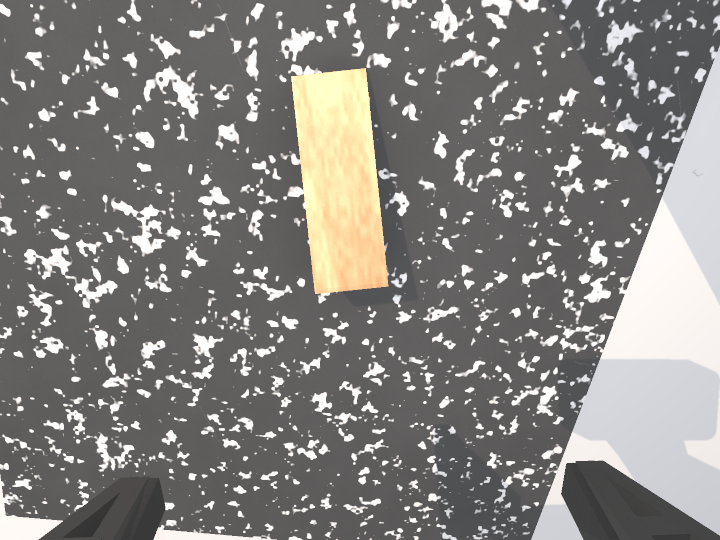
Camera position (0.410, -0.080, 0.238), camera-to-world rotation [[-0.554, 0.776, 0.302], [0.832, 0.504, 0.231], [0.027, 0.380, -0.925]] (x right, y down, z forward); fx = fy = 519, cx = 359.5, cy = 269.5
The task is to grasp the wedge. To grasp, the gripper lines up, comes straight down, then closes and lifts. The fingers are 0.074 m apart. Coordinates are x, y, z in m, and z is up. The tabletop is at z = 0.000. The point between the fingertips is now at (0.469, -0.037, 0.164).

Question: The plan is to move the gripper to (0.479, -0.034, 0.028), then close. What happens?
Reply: It's held firmly, and lifts cleanly.

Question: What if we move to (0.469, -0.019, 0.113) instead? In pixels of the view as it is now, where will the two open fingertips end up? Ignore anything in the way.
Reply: (279, 378) and (540, 369)

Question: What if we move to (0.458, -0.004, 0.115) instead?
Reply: (345, 377) and (609, 369)

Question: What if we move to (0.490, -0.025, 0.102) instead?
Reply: (236, 395) and (471, 387)
